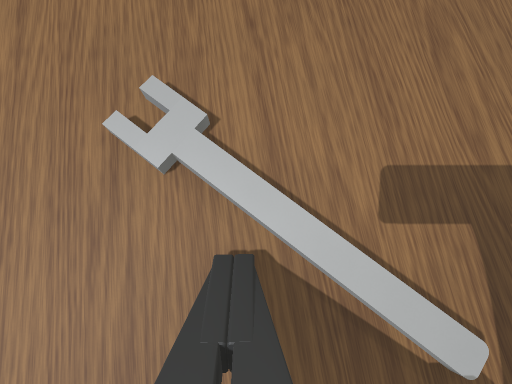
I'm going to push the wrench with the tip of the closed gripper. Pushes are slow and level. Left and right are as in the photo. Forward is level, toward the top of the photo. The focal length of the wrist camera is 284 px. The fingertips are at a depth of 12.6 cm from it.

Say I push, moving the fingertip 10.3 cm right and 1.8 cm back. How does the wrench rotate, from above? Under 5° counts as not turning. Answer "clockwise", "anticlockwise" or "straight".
anticlockwise

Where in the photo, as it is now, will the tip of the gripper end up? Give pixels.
(476, 309)
